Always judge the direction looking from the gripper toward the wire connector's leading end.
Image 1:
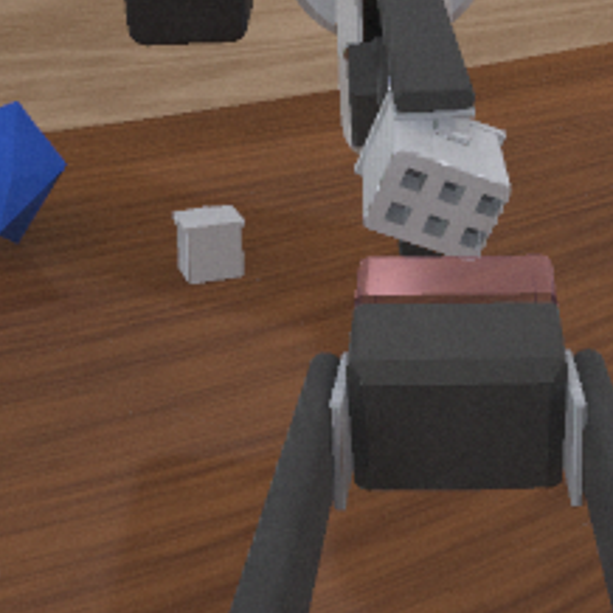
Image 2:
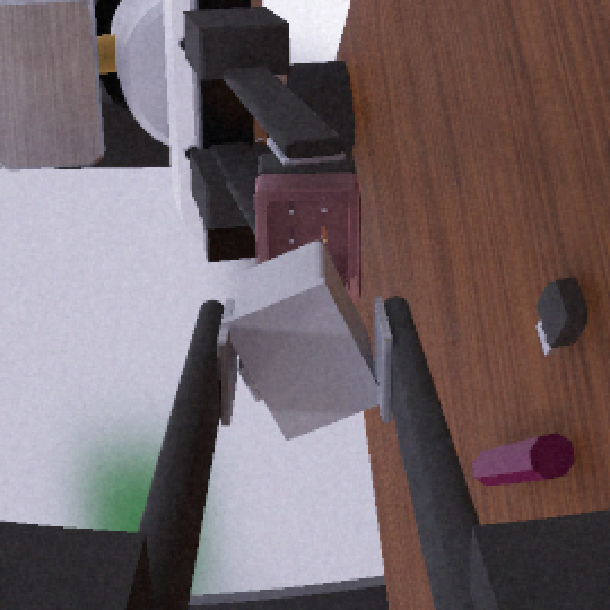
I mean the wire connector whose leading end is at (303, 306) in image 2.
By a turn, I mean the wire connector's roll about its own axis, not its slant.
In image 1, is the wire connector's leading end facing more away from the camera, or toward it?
toward
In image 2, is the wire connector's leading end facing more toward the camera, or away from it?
away
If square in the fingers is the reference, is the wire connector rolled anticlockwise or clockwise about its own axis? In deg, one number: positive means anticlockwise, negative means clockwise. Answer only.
+24
